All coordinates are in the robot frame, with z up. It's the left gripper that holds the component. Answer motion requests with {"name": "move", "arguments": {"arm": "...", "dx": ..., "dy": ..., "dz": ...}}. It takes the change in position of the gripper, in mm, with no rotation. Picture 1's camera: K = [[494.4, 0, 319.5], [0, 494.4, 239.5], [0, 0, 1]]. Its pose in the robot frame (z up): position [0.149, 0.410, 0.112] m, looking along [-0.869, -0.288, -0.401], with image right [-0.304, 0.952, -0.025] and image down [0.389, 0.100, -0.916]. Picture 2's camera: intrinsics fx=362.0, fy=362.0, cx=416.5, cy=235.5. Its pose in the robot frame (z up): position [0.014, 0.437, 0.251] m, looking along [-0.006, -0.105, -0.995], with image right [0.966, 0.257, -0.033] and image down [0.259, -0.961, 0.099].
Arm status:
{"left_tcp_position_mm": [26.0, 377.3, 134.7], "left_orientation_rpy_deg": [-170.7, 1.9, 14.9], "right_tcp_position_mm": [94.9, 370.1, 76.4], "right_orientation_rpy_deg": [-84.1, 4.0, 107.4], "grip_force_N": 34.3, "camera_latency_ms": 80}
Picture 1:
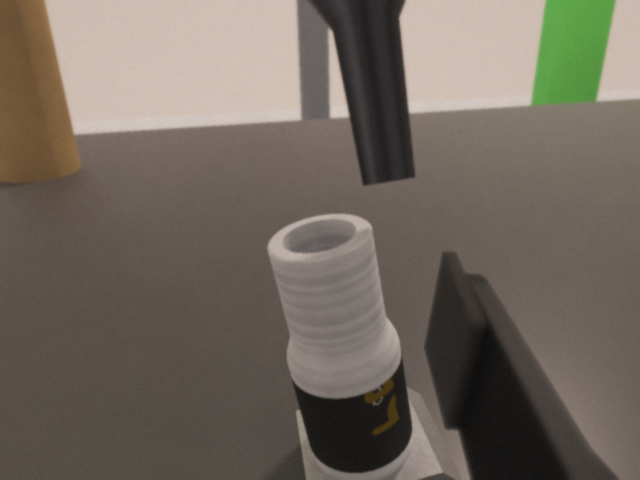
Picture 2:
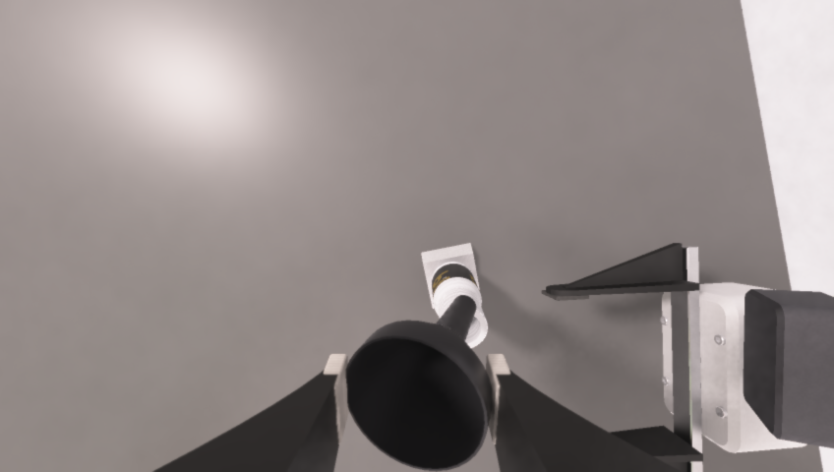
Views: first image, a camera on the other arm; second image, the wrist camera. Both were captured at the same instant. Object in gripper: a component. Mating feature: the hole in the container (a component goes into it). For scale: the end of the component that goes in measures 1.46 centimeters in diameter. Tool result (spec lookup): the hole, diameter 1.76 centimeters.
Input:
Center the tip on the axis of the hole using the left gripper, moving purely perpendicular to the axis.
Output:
{"name": "move", "arguments": {"arm": "left", "dx": 6.0, "dy": -16.4, "dz": -2.9}}

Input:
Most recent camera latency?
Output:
80 ms

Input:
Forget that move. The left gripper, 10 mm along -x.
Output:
{"name": "move", "arguments": {"arm": "left", "dx": -10.0, "dy": 0.0, "dz": 0.0}}
